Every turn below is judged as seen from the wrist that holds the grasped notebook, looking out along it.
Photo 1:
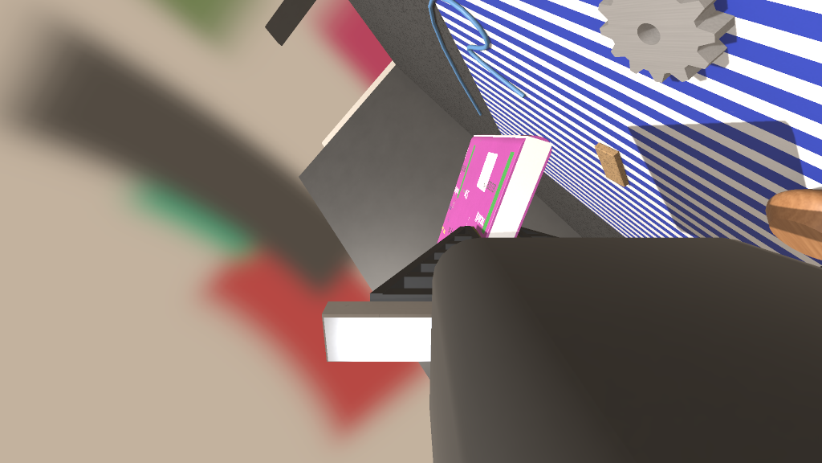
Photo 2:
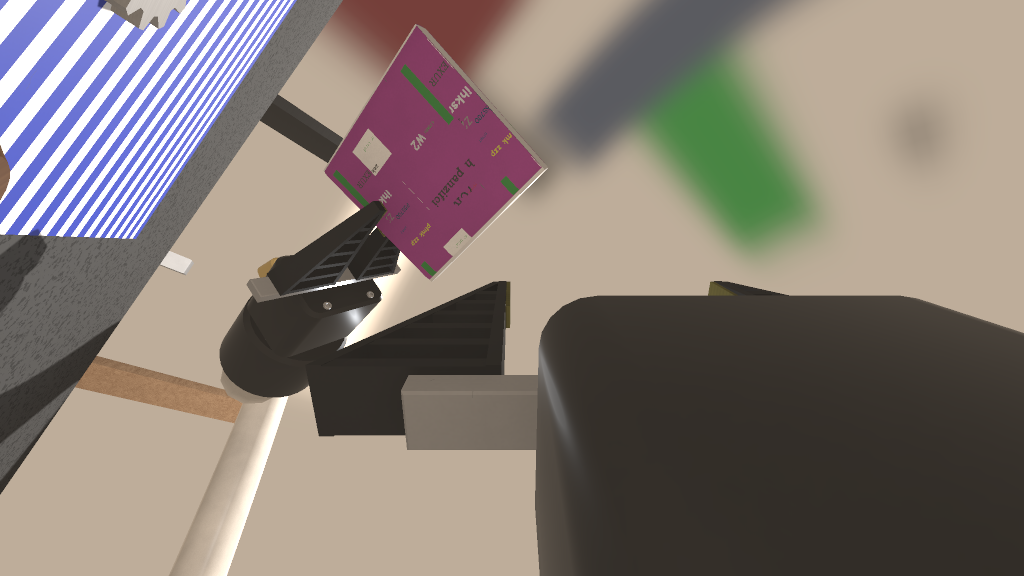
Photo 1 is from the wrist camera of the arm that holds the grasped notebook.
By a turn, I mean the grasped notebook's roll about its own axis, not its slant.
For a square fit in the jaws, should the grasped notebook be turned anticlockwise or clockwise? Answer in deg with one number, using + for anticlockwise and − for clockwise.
15.7
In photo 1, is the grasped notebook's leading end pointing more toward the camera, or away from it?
Away
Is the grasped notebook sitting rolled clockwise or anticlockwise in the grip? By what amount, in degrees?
Clockwise, 15.7 degrees
